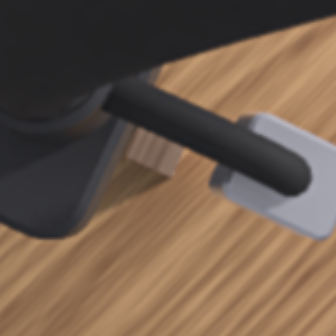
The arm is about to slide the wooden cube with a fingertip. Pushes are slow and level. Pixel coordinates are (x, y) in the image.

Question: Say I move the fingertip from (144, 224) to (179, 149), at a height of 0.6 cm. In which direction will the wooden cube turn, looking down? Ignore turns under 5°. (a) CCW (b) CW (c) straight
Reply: a
